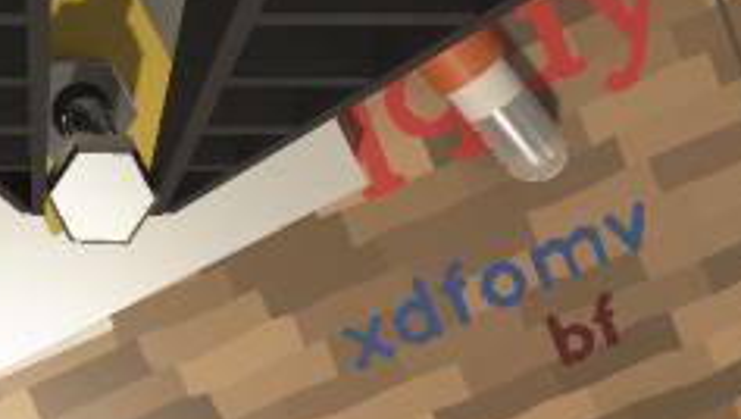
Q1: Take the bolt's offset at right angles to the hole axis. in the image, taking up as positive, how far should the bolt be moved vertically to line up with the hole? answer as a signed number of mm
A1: +1.4 mm
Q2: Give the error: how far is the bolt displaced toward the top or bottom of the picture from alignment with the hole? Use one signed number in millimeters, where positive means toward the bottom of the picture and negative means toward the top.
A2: +1.4 mm
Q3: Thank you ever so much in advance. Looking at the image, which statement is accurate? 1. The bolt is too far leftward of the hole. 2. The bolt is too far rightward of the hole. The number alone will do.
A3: 2
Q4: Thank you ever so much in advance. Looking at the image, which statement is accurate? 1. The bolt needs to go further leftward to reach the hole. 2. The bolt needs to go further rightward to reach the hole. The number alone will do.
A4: 1
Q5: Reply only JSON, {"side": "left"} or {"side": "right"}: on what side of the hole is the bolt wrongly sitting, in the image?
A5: {"side": "right"}
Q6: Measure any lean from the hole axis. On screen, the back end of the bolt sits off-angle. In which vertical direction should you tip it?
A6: Up
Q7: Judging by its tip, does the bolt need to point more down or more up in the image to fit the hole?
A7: down
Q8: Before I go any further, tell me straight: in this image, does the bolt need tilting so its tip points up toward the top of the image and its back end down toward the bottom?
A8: No
